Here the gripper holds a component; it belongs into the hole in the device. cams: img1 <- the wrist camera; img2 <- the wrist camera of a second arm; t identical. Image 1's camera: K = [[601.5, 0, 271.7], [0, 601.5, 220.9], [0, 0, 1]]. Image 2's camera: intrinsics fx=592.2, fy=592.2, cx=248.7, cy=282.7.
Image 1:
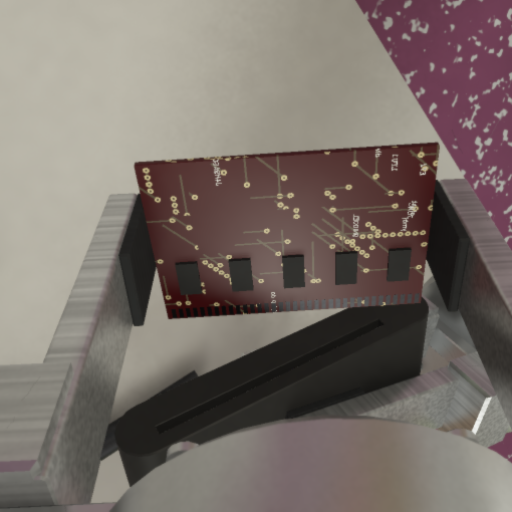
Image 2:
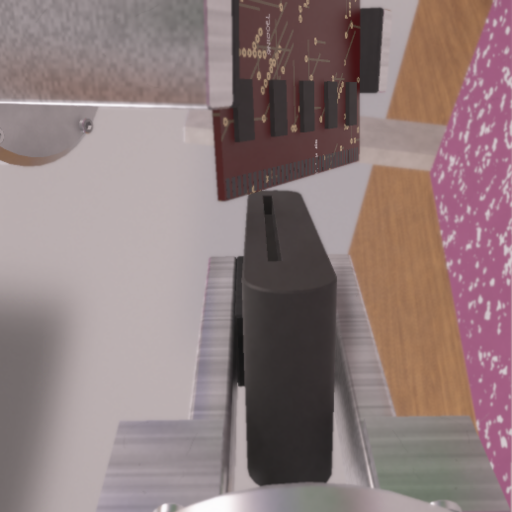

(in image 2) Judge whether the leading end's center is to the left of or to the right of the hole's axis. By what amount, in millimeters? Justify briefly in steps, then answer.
Leading end at [303, 177], hole at [270, 220]
Gap along the axis ≈ 12.1 mm
Pushed straight in, it lands at [303, 229]
Its miss has a component of 33.2 px right
Scale that way ≈ 4.14 px/mm
Offset = 33.2 / 4.14 = 8.0 mm
So: Right, 8.0 mm

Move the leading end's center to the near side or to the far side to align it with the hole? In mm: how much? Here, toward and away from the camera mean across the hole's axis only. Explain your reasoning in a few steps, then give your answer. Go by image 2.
Image 2: leading end at [303, 177], hole at [270, 220]
Image 1: leading end at [294, 309], hole at [279, 370]
Let g be the gap along the axis, d the offset away from image 2's camera, and s the offset to the right in image 2
s ≈ 8.0 mm
In image 2 it looks 9.7 mm out along the axis: 0.98 g + 0.21 d - 0.01 s = 9.7
In image 1 it looks 5.2 mm across the axis (right is positive): -0.9 d - 0.43 s = 5.2
Solving: g = 12.0 mm, d = -9.6 mm
So: Far side, 9.6 mm

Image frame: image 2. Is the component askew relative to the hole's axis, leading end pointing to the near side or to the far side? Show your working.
If it were straight, the component would be seen about 82° from end-on
It's seen about 83° from end-on
Its rear end leans 83 - 82 = 1° to the far side, so its leading end points to the near side
So: Near side

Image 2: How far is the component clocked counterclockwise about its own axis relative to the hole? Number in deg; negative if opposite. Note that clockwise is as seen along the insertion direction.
-29

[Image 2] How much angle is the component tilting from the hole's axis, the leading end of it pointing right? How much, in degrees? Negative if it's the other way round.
2

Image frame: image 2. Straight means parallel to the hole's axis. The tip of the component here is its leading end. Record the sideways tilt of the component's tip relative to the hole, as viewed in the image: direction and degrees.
Right, 2°
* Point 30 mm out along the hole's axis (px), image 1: [274, 288]
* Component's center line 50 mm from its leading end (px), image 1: [286, 156]
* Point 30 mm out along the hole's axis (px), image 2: [268, 94]
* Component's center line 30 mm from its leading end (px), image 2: [300, 35]
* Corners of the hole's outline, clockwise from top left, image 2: [263, 195], [271, 195], [281, 260], [267, 260]
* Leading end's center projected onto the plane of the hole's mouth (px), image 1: [295, 340]
